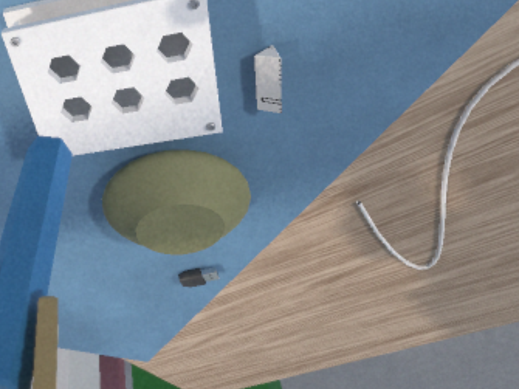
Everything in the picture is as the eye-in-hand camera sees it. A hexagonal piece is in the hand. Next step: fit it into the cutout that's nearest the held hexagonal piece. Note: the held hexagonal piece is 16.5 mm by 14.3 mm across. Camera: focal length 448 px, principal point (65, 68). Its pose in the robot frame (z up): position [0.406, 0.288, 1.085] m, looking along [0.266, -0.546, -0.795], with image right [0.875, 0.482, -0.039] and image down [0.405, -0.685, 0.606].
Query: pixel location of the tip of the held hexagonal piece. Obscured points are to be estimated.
(50, 149)
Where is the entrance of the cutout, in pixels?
(64, 69)
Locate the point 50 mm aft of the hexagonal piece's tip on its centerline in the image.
(19, 278)
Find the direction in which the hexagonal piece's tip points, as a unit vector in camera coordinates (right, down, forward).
[0.14, -0.55, 0.82]
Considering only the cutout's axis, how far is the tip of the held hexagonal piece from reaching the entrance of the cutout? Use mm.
61.9 mm
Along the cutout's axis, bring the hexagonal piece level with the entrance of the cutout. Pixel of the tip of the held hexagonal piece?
(63, 65)
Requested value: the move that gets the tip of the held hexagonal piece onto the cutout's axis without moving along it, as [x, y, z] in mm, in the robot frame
[1.3, -1.6, 0.3]
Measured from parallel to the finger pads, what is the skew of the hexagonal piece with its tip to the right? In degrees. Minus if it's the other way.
7
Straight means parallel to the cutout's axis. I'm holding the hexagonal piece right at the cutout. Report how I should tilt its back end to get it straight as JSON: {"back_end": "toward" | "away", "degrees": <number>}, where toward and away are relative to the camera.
{"back_end": "toward", "degrees": 4}
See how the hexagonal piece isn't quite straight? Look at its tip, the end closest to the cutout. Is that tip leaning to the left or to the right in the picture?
Right
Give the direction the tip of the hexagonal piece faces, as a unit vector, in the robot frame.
[0.12, -0.01, -0.99]
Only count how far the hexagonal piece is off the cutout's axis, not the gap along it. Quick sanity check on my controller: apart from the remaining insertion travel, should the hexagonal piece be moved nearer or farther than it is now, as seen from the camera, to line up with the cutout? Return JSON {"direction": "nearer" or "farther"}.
{"direction": "farther"}
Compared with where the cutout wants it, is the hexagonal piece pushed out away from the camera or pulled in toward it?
Pulled in
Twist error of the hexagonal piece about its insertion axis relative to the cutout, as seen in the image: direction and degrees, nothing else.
clockwise 16°
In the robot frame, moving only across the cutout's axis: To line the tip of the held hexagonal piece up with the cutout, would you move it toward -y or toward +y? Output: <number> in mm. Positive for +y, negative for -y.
-1.6
